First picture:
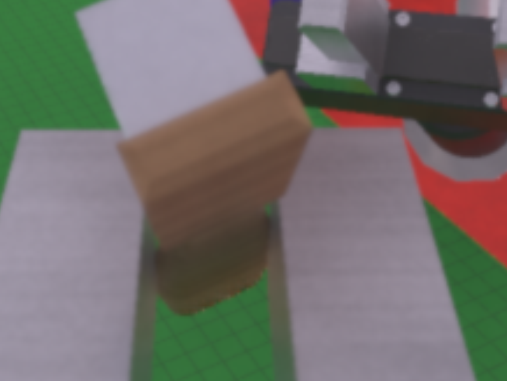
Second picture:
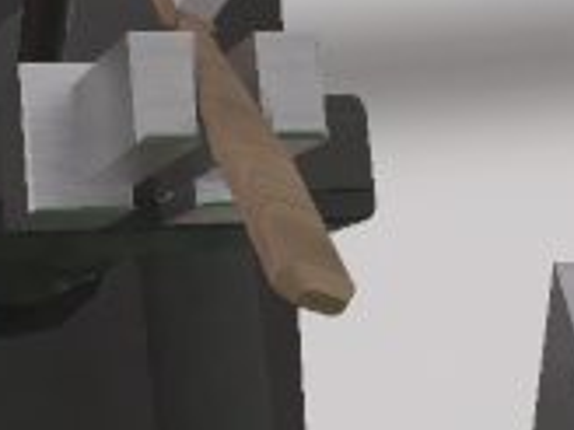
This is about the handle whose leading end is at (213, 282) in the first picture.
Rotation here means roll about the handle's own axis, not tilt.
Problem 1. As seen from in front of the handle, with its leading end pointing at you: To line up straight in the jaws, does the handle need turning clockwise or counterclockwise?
counterclockwise
